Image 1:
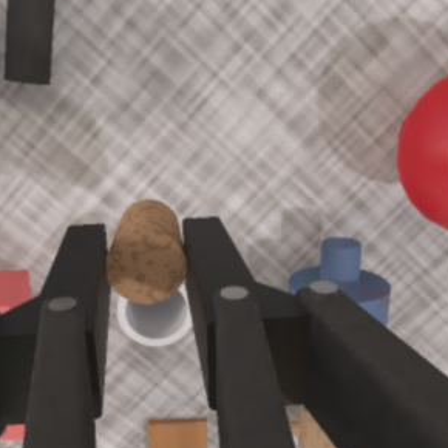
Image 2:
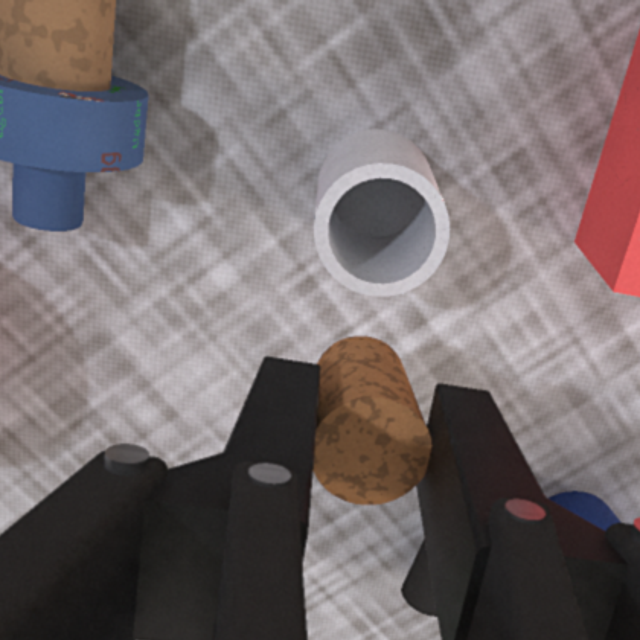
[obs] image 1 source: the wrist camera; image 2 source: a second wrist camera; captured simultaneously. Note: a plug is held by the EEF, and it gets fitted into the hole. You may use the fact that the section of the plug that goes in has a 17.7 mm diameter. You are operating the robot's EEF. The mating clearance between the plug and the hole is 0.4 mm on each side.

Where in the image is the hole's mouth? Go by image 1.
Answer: (156, 311)
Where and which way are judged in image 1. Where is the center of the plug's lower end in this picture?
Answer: (149, 228)
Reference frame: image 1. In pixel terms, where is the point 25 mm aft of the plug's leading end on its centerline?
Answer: (146, 262)
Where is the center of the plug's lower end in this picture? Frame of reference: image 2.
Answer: (359, 378)
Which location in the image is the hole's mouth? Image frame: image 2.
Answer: (382, 232)
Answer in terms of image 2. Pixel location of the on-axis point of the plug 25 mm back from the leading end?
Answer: (369, 442)
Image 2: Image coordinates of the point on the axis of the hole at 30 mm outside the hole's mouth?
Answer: (390, 292)
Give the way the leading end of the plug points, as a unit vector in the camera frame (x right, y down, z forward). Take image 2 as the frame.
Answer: [-0.10, -0.44, 0.89]
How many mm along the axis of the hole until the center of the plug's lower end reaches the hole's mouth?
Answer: 2.7 mm
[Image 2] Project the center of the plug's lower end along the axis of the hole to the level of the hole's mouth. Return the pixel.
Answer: (359, 371)
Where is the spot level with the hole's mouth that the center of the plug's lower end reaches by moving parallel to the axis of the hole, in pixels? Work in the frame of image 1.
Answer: (149, 225)
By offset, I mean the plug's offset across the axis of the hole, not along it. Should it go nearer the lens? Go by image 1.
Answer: No
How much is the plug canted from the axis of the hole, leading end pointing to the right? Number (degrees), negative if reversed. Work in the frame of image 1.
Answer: 2
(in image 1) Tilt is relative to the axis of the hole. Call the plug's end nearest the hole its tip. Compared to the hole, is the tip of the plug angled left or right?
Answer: Right.
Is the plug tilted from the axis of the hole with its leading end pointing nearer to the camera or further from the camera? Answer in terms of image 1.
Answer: Nearer
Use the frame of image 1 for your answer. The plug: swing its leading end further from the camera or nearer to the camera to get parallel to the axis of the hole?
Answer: Further
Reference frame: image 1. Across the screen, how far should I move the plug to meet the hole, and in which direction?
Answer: 0.9 mm to the right
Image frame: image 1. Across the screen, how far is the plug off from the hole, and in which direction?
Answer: 0.9 mm to the left
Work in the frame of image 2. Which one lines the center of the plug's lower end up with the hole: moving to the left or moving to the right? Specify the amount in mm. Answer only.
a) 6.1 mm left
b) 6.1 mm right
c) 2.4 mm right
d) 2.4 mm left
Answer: b
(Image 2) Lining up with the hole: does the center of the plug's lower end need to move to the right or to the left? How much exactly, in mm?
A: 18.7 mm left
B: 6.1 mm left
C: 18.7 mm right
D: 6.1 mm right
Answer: D
